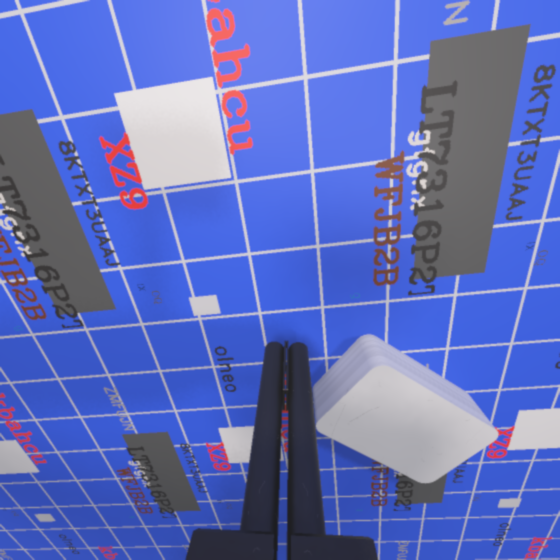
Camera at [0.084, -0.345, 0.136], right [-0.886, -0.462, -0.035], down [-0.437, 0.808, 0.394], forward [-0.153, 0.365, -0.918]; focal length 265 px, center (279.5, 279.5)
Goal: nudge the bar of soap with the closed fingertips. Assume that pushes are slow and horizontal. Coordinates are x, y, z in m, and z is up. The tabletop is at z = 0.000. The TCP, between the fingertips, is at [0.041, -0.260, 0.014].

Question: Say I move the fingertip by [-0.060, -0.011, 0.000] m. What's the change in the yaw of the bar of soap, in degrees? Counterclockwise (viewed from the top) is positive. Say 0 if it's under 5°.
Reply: -18
